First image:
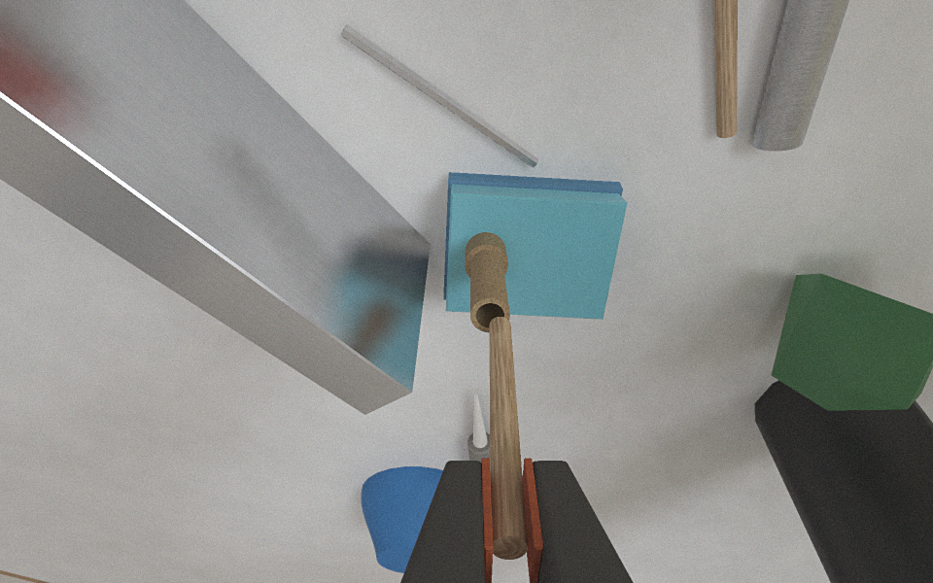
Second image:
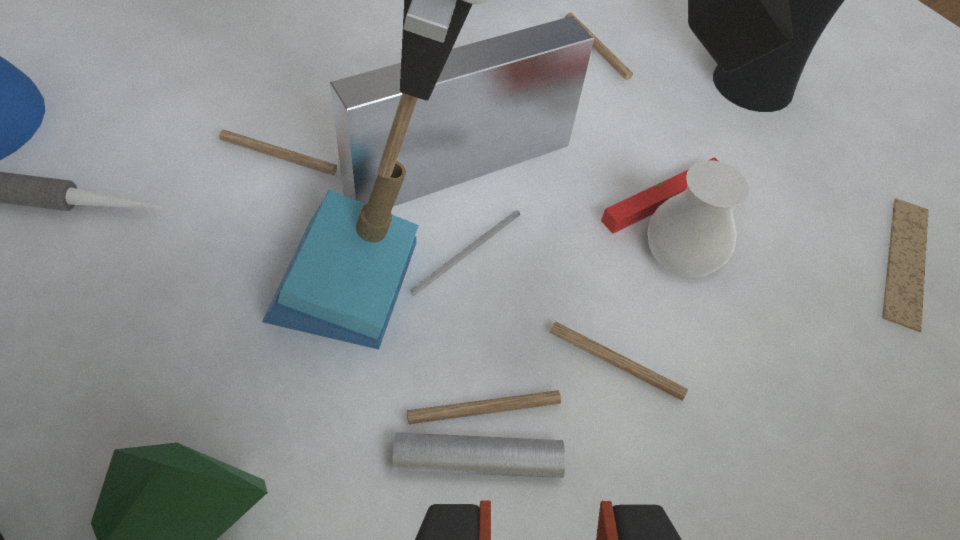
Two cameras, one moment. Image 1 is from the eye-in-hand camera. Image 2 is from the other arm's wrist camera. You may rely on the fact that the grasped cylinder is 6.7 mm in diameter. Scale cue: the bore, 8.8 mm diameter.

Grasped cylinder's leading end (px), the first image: (500, 325)
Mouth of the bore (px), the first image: (490, 315)
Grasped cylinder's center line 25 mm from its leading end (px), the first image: (502, 376)
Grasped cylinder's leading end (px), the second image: (384, 172)
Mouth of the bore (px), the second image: (393, 170)
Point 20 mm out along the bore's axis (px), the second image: (403, 142)
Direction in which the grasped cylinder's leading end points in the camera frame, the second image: [-0.32, 0.54, 0.78]
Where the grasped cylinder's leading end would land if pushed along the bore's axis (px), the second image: (384, 172)
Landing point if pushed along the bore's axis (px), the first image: (500, 325)
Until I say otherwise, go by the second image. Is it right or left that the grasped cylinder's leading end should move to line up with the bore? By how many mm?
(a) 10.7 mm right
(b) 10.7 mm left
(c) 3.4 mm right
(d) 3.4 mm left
c
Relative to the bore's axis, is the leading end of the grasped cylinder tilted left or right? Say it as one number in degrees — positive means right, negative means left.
1
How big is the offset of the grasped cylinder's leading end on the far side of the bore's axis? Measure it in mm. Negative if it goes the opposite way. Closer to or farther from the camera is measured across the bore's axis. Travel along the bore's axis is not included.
-3.2
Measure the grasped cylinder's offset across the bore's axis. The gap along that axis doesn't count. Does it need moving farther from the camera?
Yes.
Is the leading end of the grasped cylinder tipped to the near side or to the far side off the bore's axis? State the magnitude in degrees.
2° to the near side
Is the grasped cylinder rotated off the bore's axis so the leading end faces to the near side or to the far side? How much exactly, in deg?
2° to the near side
